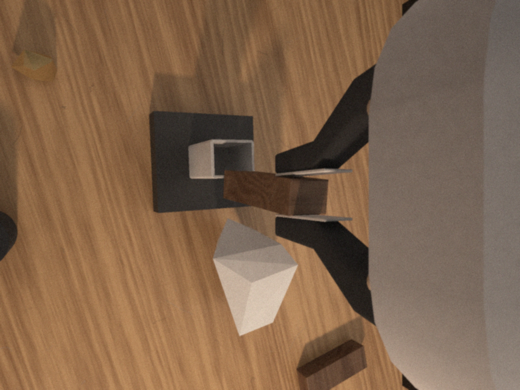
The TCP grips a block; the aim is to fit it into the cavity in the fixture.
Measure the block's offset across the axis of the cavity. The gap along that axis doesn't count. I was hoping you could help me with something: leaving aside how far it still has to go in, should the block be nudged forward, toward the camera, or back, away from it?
forward

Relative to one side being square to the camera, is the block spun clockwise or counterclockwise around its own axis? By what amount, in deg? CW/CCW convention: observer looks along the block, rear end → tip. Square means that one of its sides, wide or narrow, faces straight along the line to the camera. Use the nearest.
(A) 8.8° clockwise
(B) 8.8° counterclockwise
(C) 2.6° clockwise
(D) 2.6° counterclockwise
B

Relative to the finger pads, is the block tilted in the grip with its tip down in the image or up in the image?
up

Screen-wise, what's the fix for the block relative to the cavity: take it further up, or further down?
Take it further up on the screen.

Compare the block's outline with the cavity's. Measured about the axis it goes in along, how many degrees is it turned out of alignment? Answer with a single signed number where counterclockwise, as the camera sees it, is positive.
-3.0 degrees

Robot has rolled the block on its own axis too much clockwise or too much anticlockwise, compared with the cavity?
clockwise

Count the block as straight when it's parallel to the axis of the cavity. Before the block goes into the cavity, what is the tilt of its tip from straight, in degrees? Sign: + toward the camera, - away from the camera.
+3.6°

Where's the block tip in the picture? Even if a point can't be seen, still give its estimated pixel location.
(239, 184)

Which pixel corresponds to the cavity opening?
(233, 158)

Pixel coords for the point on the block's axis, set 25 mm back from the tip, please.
(266, 189)

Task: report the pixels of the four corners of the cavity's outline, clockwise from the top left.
(213, 142), (251, 142), (252, 174), (214, 175)

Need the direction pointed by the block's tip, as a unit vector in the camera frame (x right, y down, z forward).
[-0.52, -0.11, 0.85]

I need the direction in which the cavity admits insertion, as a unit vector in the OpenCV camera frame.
[-0.47, -0.04, 0.88]

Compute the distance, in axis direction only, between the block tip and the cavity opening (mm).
3.5

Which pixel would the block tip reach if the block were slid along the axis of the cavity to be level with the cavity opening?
(236, 184)

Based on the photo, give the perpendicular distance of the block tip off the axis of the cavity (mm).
13.1
